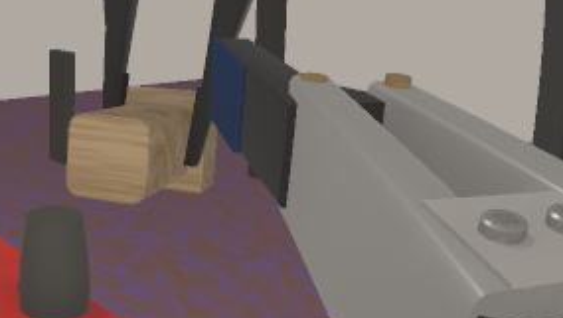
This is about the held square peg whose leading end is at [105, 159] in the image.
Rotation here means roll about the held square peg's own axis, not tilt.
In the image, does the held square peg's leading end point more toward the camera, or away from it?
Toward

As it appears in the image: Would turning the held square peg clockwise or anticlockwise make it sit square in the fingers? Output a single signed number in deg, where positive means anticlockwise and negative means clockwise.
-6
